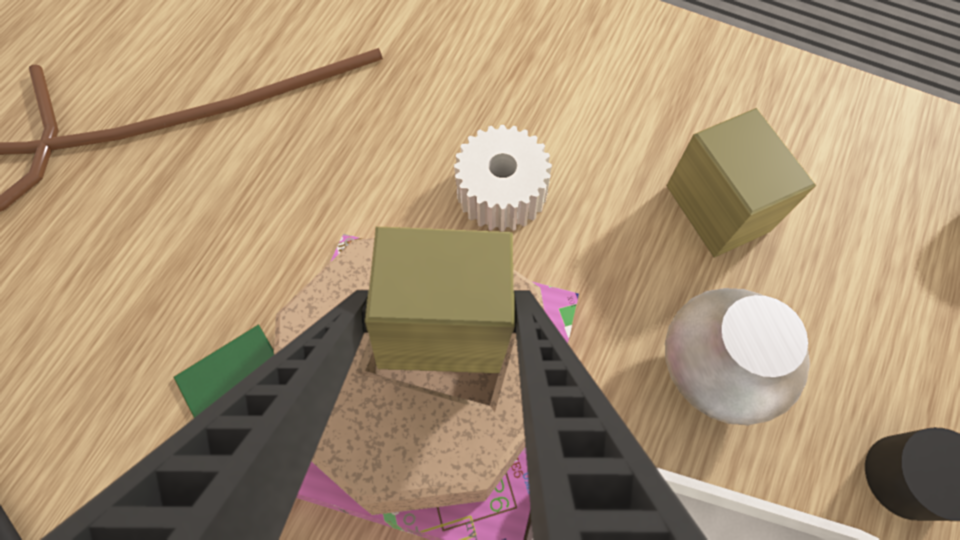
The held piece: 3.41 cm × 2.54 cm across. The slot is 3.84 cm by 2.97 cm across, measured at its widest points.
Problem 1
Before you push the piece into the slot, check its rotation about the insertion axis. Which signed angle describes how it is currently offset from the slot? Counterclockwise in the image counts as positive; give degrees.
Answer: +15°
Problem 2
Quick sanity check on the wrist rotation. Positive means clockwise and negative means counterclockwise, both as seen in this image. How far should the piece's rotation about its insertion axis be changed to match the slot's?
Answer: 15°
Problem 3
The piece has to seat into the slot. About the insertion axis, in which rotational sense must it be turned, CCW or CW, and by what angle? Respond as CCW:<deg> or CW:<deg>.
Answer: CW:15
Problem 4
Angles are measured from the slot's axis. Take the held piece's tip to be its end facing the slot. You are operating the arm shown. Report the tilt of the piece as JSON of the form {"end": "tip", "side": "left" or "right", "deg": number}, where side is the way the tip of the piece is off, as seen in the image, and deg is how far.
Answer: {"end": "tip", "side": "left", "deg": 3}
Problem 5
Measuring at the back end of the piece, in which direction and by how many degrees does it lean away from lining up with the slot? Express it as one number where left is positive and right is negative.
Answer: -3°
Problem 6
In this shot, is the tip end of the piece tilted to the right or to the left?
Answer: It's tilted to the left.
